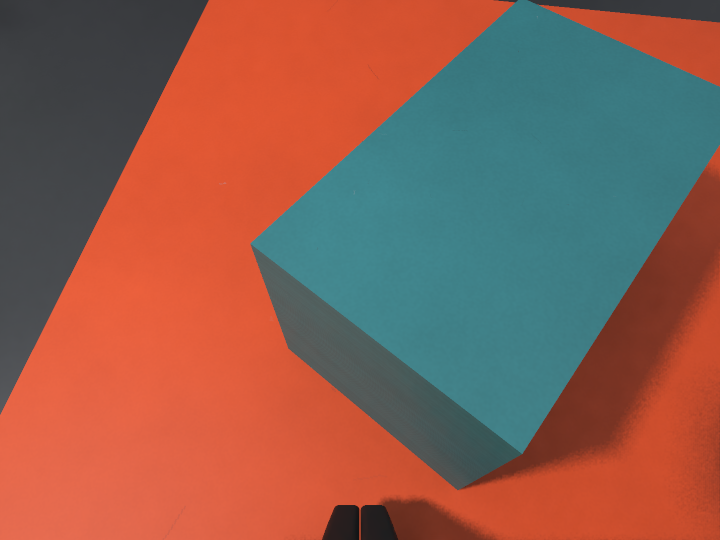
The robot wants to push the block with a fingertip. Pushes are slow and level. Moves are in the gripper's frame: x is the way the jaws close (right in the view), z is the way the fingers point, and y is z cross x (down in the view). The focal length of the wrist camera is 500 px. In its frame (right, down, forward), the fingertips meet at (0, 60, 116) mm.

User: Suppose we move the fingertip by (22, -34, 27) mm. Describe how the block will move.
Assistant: It slides along with almost no turn.
